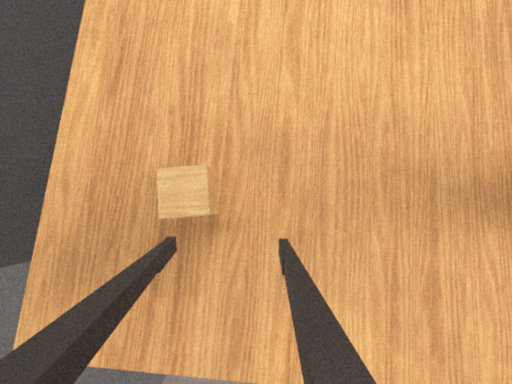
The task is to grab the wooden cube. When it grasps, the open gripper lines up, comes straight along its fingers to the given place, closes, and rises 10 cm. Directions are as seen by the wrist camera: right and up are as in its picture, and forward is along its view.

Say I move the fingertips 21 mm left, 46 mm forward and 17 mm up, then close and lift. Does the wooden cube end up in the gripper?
No.

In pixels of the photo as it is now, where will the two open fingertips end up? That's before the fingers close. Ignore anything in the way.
[174, 213] and [250, 214]

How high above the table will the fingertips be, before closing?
16 mm

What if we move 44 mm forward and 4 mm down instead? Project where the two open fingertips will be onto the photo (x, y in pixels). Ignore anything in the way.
[195, 235] and [273, 236]

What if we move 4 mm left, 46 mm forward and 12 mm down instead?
[192, 244] and [268, 245]

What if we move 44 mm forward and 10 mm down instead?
[195, 242] and [273, 244]

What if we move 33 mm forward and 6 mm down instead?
[191, 241] and [274, 242]
